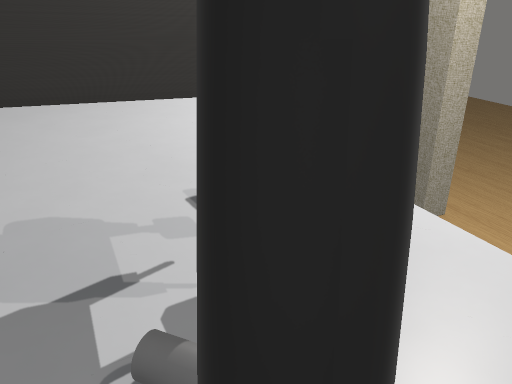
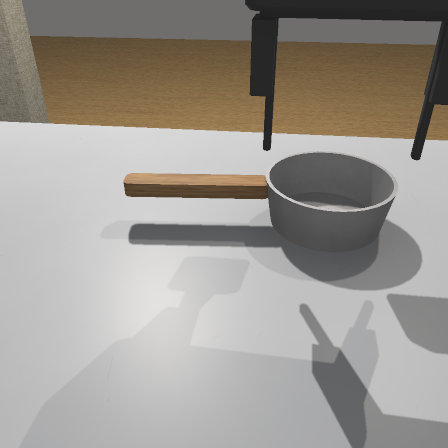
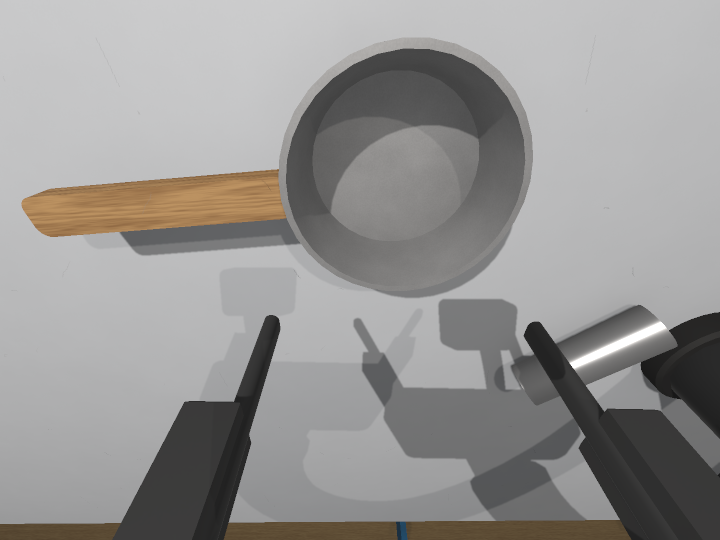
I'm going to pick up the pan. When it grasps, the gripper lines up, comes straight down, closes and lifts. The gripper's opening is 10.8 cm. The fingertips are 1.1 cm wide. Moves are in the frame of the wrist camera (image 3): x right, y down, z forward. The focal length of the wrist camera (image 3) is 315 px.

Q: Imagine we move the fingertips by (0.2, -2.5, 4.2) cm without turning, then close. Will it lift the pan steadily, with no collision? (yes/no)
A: no
